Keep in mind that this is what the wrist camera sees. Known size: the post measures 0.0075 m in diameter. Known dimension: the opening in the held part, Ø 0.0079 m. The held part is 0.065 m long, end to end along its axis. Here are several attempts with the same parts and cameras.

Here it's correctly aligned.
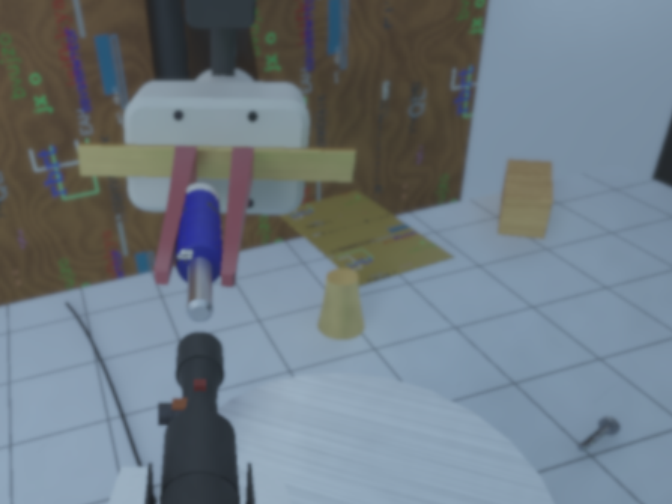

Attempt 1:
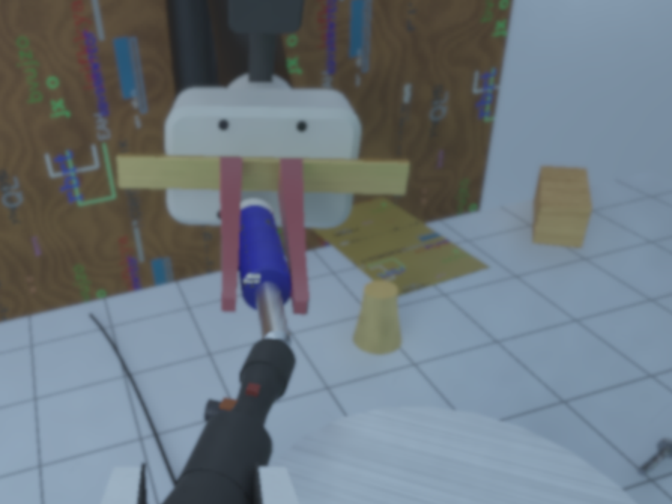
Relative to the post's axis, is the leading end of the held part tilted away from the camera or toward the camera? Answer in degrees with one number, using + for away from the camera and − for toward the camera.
5

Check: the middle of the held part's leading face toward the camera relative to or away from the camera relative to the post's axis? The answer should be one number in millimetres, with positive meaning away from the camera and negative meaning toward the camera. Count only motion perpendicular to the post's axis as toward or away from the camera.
-0.4

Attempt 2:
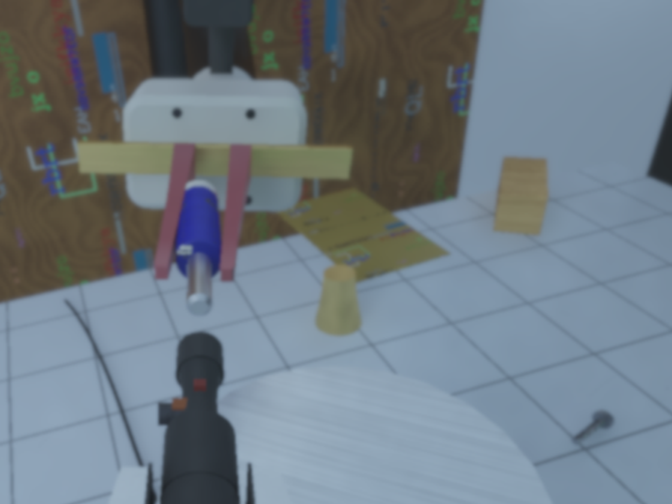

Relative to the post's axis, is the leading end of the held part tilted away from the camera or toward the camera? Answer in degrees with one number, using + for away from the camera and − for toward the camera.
0

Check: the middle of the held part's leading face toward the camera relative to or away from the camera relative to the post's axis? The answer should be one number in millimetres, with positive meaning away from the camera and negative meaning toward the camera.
-0.1
